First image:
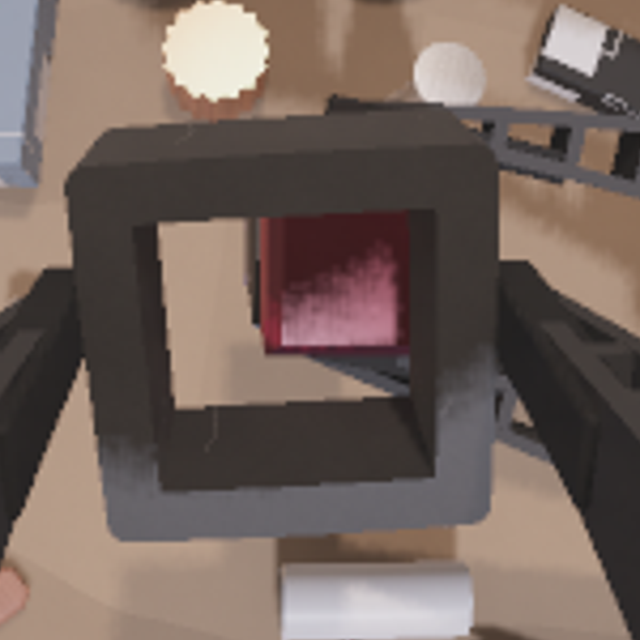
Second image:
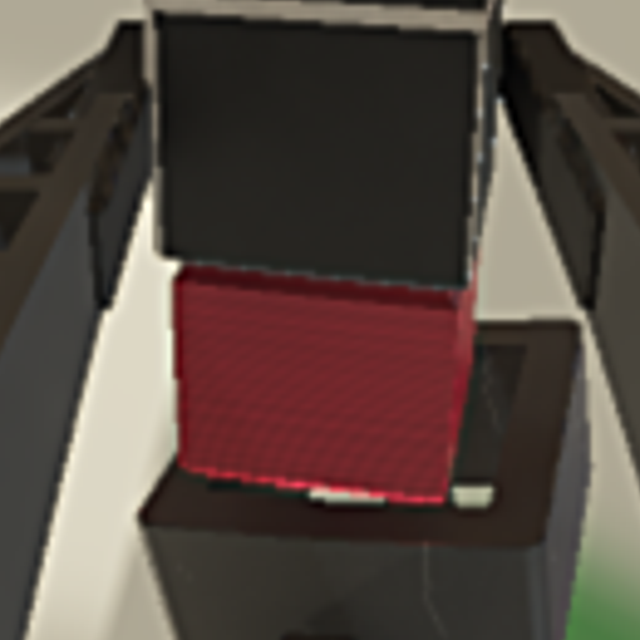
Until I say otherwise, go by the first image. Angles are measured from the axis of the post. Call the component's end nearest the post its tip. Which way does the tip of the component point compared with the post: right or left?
Right

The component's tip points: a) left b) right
b

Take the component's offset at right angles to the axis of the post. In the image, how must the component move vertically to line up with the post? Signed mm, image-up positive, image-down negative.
+3 mm

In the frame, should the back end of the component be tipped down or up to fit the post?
up

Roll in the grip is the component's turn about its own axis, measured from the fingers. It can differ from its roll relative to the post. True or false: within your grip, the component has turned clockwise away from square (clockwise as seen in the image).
False

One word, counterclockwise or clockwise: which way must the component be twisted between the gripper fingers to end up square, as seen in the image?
clockwise

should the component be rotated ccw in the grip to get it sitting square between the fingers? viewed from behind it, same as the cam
no

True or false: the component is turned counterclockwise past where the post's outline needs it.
True

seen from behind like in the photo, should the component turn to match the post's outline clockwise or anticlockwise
clockwise

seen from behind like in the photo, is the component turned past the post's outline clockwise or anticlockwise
anticlockwise

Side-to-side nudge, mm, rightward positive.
10 mm

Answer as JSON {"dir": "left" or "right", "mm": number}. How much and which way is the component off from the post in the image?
{"dir": "left", "mm": 10}

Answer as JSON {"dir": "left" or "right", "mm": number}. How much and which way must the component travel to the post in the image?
{"dir": "right", "mm": 10}
